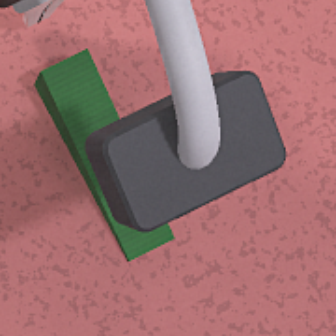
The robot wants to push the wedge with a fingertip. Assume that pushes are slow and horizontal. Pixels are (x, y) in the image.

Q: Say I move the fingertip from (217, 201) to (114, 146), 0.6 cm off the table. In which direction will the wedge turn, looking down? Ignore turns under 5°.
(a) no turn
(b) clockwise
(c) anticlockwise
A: b
